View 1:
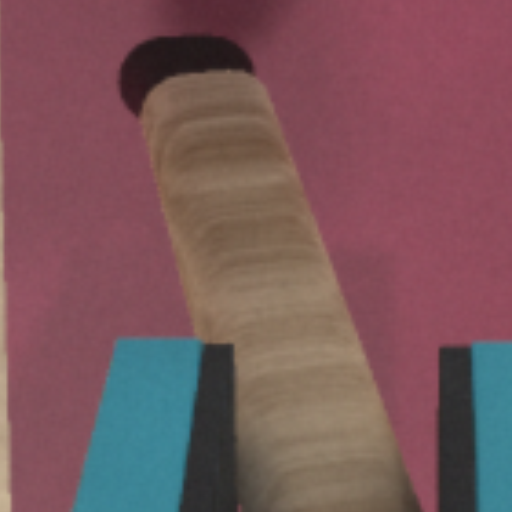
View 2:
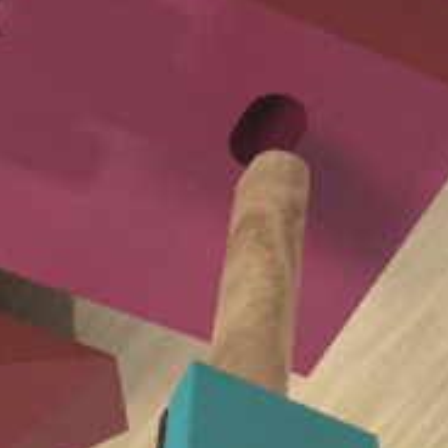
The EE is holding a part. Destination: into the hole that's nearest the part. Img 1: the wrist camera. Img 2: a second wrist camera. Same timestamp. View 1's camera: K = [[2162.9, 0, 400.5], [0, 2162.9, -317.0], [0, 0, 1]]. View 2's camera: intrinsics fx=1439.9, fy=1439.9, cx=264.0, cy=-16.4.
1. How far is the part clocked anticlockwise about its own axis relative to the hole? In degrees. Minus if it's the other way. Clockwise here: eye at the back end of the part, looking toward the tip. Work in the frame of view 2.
+1
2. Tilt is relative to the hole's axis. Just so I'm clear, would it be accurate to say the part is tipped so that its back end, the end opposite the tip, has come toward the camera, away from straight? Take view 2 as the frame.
No
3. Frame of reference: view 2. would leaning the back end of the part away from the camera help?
no
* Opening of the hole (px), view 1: (187, 80)
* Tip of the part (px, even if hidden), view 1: (204, 107)
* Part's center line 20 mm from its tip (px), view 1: (245, 238)
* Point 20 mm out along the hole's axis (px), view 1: (186, 186)
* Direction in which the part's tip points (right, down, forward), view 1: [-0.24, -0.32, 0.92]
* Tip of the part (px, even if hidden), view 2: (273, 179)
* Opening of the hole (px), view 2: (268, 132)
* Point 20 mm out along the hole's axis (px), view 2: (278, 230)
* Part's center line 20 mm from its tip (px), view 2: (257, 297)
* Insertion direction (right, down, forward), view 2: [-0.06, -0.48, 0.87]
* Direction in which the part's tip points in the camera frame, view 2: [0.09, -0.56, 0.82]
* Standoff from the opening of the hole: 8 mm
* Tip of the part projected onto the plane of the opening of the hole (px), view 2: (269, 143)
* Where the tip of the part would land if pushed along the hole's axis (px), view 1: (204, 70)
